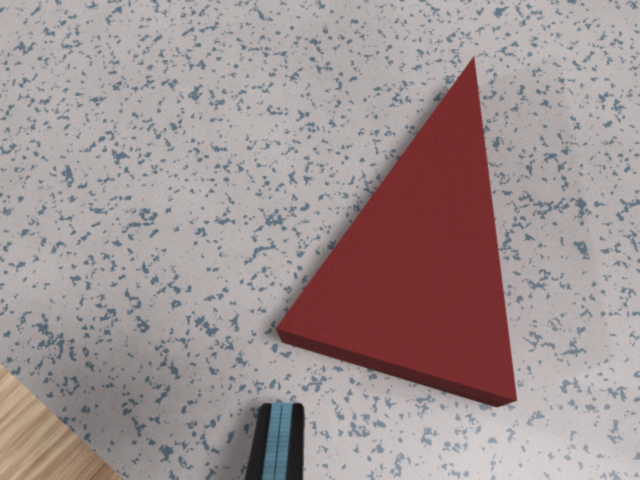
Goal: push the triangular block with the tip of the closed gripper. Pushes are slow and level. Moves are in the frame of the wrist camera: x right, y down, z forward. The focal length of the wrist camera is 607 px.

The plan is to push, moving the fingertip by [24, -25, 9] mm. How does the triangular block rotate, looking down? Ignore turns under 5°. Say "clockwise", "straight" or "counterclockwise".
straight
